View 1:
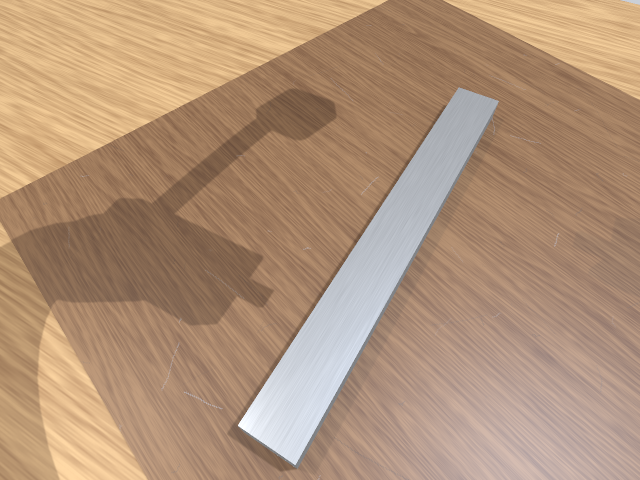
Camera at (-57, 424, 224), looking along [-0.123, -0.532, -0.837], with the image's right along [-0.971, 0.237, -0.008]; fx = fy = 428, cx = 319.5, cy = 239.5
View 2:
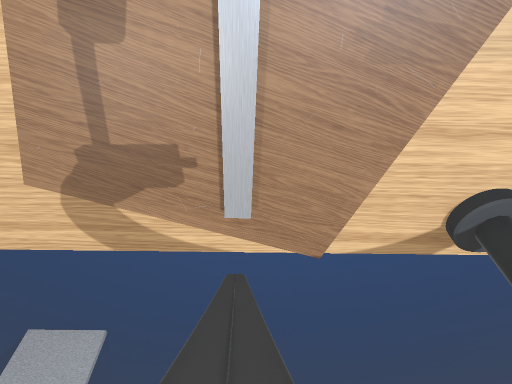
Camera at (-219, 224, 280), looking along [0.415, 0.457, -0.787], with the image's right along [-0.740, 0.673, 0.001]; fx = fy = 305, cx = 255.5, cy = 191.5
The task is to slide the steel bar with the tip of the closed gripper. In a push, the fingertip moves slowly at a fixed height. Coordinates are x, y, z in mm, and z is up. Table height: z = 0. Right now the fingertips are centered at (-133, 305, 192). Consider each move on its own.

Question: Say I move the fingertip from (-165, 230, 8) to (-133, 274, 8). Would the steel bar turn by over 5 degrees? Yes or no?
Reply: No

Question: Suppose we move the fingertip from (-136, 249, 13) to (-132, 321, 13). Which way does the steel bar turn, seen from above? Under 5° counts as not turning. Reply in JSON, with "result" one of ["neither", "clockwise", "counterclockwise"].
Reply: {"result": "neither"}

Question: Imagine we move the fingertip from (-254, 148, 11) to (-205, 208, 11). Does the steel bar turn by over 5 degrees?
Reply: No.

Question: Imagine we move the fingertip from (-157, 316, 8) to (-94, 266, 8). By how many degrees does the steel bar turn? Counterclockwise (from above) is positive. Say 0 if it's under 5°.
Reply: -22

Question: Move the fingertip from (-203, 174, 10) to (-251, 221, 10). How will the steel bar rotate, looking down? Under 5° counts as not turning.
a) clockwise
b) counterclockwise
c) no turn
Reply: a
